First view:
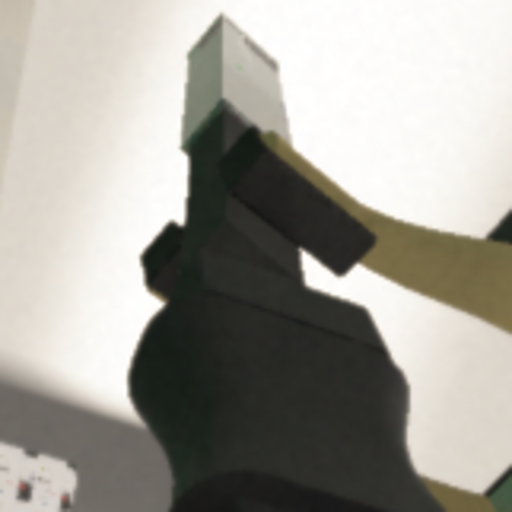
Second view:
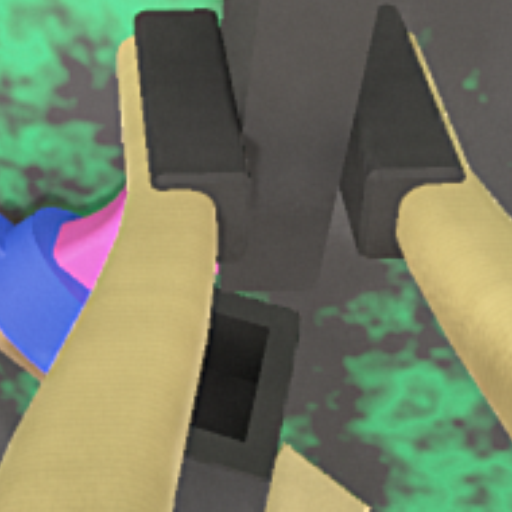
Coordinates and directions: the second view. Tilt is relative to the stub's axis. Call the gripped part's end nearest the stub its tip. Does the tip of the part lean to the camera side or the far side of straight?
It leans to the far side, by 5.6°.
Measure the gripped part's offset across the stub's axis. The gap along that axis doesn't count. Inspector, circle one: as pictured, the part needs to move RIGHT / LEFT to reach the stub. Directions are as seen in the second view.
Right
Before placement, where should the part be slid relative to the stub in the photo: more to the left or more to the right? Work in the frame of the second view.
It should be slid more to the right.
